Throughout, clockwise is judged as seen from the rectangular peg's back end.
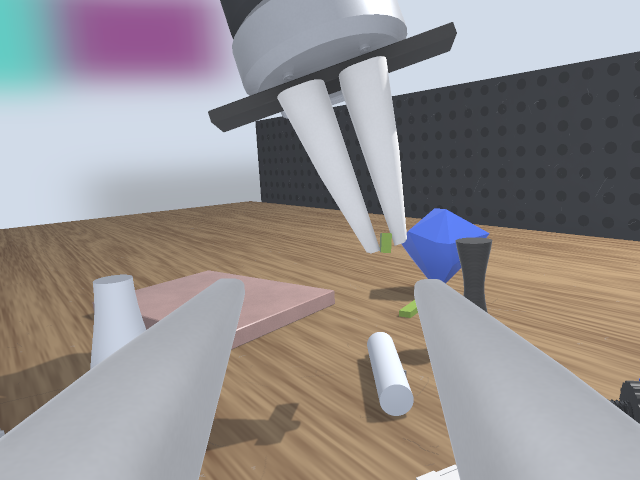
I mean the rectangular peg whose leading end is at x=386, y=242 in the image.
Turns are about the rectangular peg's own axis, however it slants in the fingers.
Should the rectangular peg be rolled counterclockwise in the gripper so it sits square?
no
